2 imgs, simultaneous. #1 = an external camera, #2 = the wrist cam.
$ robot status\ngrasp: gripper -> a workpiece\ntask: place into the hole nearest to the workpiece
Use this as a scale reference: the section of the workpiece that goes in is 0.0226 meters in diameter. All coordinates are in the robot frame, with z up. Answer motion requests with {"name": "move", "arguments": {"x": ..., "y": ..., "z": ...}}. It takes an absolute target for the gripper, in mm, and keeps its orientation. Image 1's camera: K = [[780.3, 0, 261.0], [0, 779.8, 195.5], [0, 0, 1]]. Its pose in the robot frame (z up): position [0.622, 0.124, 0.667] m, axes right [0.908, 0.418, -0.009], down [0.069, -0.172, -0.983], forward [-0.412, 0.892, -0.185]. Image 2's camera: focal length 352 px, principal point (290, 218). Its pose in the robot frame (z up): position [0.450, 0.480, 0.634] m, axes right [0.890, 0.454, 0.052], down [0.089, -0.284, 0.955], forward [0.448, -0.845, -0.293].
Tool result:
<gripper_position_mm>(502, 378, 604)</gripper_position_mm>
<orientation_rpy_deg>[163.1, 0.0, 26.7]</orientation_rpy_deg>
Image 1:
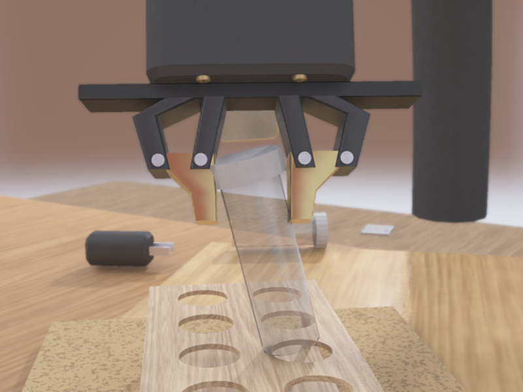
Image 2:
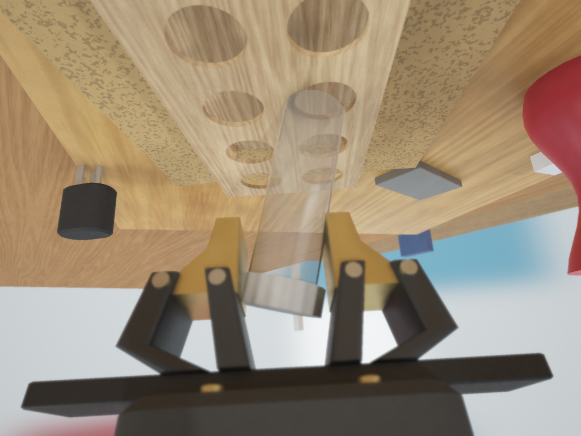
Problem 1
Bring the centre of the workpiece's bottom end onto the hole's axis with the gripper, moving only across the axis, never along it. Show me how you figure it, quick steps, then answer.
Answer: Now at (502, 378, 604)
Move by (4, 1, 0)
x: 502 + 4 = 506
y: 378 + 1 = 379
z: 604 + 0 = 604
Answer: {"name": "move", "arguments": {"x": 506, "y": 379, "z": 604}}

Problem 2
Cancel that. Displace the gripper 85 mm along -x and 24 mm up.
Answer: {"name": "move", "arguments": {"x": 417, "y": 378, "z": 628}}
